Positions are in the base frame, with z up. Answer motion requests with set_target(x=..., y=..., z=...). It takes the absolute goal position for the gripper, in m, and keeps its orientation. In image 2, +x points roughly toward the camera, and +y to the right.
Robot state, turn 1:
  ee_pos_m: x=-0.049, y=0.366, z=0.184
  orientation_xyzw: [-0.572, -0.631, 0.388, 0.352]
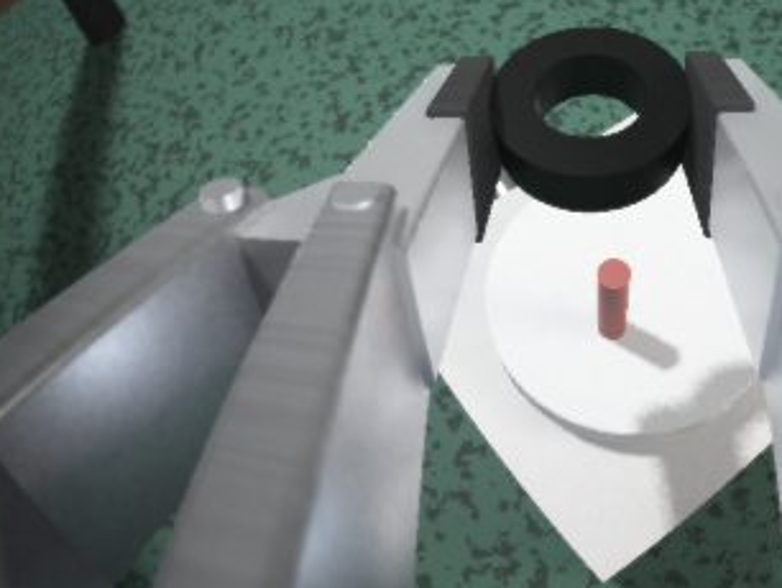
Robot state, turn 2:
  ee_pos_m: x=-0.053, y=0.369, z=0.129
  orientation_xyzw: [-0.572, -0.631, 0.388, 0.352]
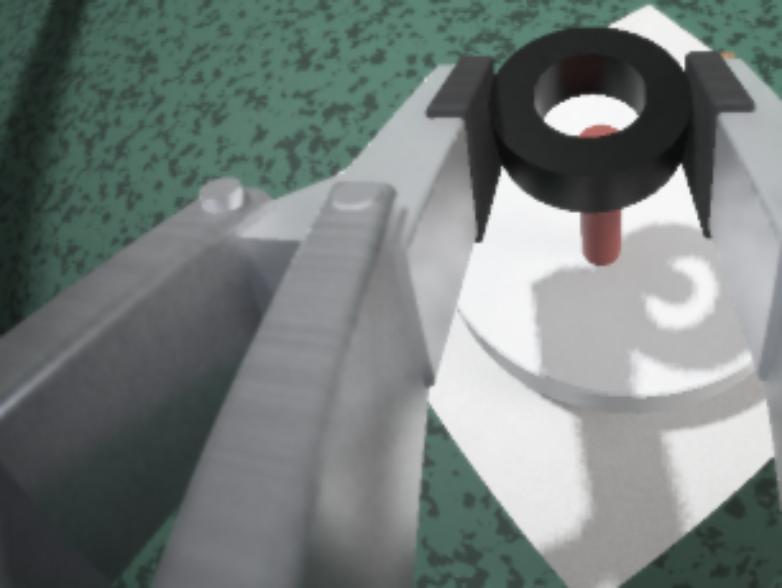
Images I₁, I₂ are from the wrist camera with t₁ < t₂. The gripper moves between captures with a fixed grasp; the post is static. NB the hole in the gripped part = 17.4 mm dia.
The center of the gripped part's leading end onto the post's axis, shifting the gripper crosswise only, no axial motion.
set_target(x=-0.052, y=0.371, z=0.129)
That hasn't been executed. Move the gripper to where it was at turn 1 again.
set_target(x=-0.049, y=0.366, z=0.184)
